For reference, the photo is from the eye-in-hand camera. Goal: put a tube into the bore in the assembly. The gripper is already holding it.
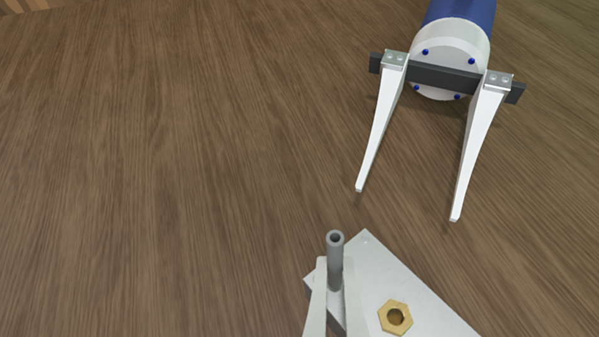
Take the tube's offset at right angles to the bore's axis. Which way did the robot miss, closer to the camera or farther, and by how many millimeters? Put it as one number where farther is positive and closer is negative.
+6.9 mm

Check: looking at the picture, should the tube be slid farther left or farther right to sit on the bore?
Farther right

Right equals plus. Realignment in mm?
31.0 mm

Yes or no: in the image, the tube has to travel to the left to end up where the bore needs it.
No
